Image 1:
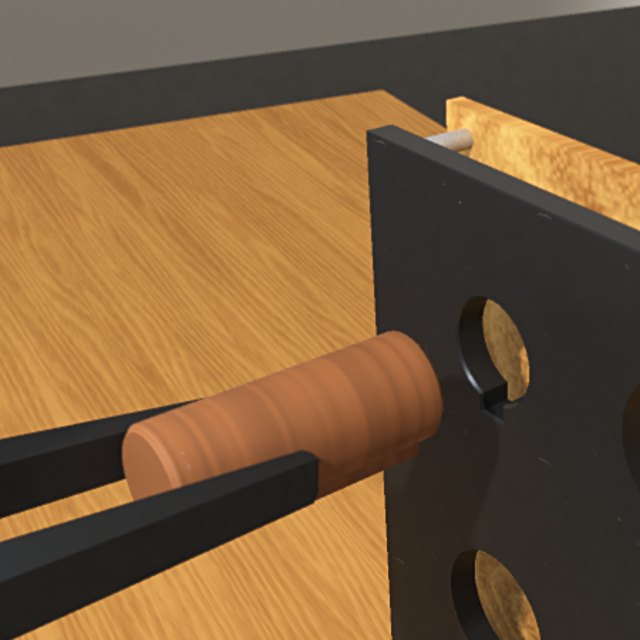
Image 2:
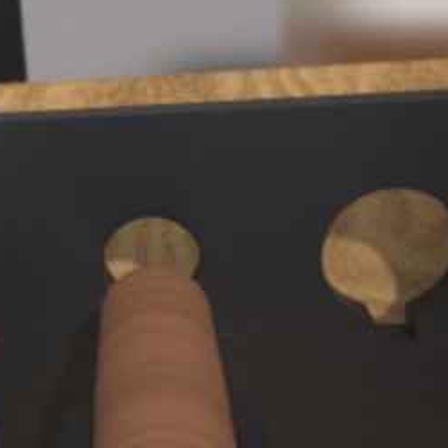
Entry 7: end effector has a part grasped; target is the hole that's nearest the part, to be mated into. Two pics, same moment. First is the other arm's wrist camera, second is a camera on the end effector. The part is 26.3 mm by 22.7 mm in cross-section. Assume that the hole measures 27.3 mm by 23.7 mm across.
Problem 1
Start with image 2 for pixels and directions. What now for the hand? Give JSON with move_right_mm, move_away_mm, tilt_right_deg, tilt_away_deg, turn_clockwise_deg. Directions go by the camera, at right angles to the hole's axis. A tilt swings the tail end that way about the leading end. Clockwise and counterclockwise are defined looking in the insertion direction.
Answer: {"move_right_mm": 0.0, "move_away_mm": 0.1, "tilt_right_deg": 0, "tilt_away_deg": 0, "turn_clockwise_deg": 0}
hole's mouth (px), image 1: (491, 352)
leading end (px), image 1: (412, 382)
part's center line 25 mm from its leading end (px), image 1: (302, 426)
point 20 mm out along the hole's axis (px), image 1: (412, 383)
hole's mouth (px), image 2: (152, 265)
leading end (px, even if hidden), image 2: (155, 313)
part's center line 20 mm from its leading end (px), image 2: (159, 376)
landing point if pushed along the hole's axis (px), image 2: (152, 264)
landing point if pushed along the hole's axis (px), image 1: (491, 351)
